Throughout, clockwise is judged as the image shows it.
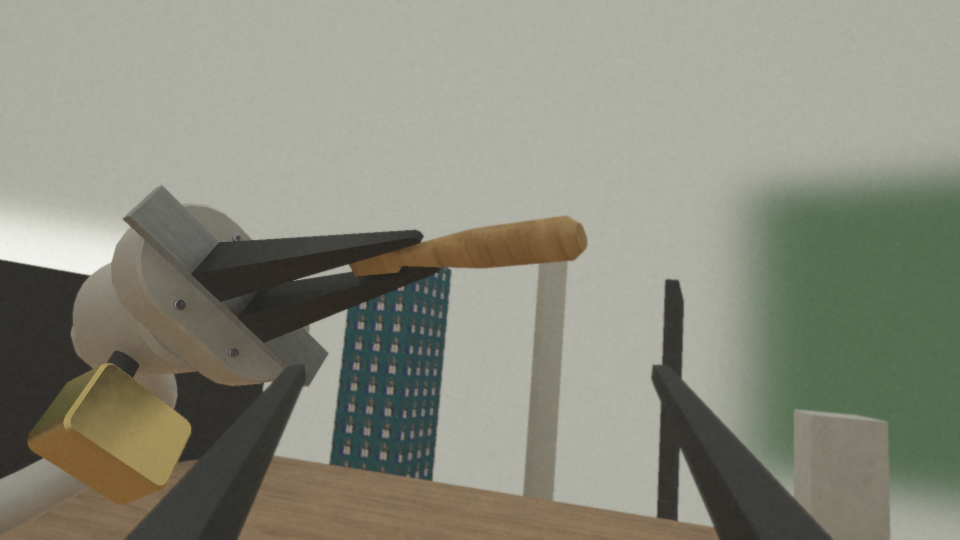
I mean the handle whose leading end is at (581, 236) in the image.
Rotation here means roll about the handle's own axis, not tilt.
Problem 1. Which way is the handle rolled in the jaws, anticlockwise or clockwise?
clockwise

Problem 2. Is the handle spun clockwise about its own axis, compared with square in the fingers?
yes
